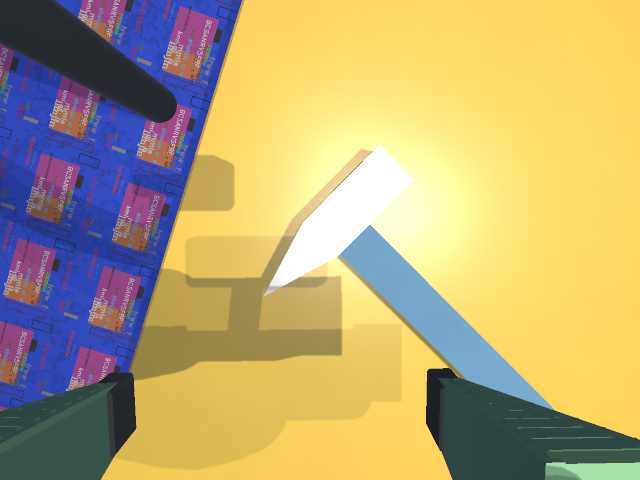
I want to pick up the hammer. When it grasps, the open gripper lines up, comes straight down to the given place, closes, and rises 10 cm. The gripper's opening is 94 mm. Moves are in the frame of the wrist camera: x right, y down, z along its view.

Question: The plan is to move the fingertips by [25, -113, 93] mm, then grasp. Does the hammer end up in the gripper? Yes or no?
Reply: No

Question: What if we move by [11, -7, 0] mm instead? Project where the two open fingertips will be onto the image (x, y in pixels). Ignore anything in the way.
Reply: [168, 379] and [458, 375]

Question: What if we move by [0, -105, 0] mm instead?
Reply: [135, 73] and [426, 73]

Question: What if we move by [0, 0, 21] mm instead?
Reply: [161, 379] and [411, 375]

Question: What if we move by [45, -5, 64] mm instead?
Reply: [289, 335] and [481, 333]
